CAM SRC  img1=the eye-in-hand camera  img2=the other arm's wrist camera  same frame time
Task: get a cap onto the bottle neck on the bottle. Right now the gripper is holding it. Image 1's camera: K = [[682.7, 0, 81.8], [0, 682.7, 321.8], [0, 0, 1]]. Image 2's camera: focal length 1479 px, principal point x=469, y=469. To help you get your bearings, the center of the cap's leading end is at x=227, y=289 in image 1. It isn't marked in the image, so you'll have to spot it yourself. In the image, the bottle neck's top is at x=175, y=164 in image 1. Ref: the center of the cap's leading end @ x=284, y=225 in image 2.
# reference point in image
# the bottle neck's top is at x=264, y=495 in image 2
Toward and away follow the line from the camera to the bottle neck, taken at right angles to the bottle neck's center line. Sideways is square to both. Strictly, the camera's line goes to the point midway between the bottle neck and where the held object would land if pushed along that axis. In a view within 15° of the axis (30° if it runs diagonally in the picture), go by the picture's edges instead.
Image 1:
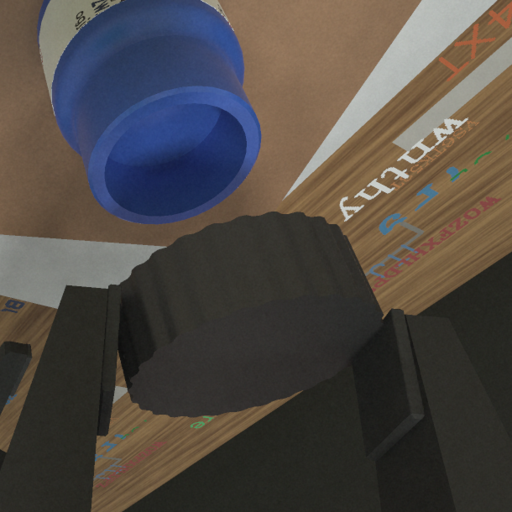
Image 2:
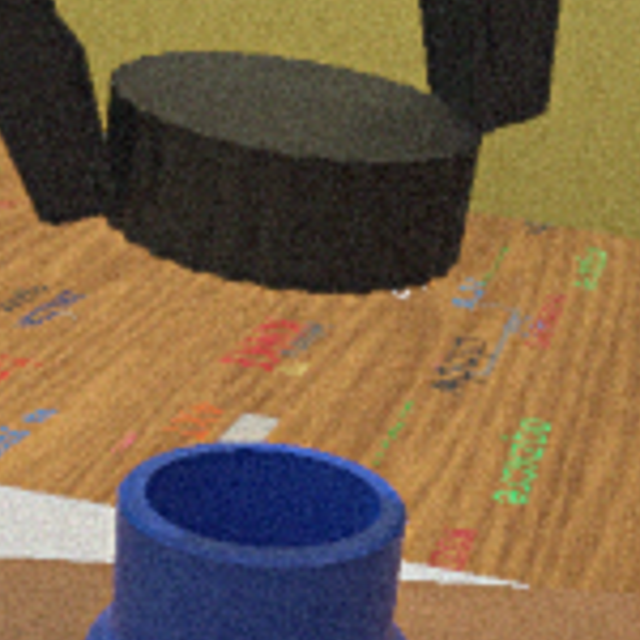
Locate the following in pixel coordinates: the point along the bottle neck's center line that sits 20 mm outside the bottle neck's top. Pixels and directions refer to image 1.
x=203, y=238
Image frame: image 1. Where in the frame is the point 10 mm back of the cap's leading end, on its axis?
x=245, y=341
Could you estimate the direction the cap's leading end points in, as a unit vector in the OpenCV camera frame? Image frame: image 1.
[-0.19, -0.86, 0.48]
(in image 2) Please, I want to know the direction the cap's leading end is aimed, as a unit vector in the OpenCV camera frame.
[-0.18, 0.87, 0.45]
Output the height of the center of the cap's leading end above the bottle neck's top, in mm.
33 mm
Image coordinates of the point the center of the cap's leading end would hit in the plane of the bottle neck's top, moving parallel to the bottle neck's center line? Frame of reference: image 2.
x=262, y=489
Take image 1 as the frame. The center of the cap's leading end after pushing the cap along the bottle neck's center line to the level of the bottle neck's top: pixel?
x=177, y=158
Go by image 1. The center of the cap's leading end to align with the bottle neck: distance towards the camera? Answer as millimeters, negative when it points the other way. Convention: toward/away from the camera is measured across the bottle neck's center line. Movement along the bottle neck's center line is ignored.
-1
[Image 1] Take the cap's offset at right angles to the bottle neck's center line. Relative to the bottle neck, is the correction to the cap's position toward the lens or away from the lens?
Away from the lens
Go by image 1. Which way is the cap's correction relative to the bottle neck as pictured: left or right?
Left
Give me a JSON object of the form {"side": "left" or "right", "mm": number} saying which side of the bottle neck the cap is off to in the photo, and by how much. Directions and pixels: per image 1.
{"side": "right", "mm": 1}
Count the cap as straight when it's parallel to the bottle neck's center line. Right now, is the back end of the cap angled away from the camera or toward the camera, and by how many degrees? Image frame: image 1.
Away from the camera, 5 degrees
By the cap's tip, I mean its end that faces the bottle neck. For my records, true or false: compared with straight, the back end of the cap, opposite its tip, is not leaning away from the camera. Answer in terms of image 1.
False
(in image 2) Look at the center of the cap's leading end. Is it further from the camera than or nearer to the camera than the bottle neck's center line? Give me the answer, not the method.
Further
